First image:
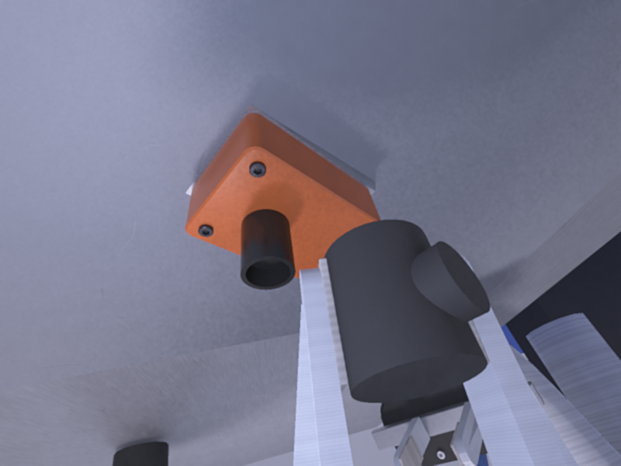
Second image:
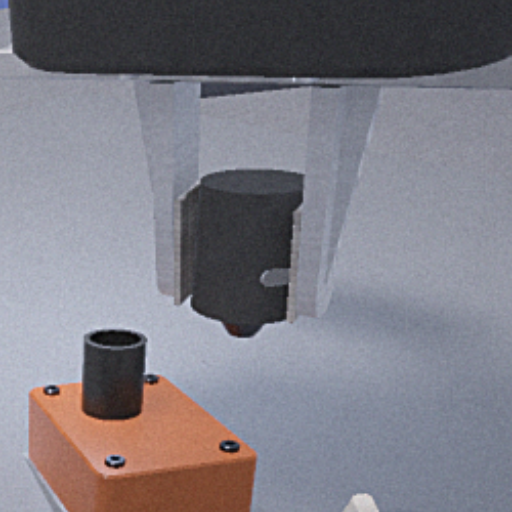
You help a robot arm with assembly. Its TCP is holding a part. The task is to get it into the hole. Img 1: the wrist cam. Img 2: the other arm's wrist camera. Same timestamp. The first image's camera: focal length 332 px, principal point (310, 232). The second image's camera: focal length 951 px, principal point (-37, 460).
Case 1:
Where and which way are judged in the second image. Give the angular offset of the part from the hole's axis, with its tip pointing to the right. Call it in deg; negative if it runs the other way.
1
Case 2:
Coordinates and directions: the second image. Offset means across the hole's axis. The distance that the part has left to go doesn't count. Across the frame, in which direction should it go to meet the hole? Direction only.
left
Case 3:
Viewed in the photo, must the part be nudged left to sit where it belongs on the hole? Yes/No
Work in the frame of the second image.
Yes
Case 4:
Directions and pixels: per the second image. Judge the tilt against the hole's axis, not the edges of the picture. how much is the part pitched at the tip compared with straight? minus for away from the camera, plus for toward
-3°
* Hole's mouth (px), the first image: (268, 274)
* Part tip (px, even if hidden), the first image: (367, 234)
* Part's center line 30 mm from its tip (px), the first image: (407, 352)
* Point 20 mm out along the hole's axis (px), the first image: (272, 342)
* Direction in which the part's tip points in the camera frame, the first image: [-0.14, -0.75, 0.65]
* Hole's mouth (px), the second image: (115, 338)
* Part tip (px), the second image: (241, 333)
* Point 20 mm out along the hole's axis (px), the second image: (119, 255)
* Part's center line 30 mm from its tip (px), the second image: (255, 205)
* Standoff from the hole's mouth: 1.8 mm
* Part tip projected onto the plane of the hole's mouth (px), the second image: (240, 340)
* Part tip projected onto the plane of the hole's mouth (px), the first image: (365, 229)
